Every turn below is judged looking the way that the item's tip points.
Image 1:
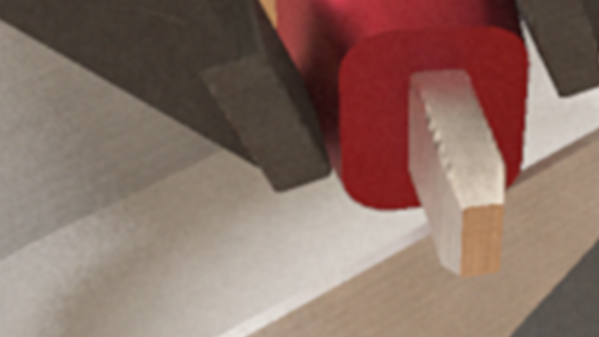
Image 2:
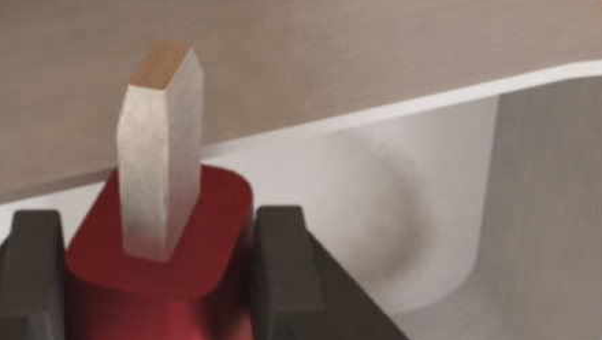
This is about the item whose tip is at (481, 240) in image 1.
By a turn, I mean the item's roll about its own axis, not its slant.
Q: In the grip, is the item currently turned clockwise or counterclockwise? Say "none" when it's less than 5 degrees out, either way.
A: Counterclockwise

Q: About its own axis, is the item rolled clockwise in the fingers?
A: No
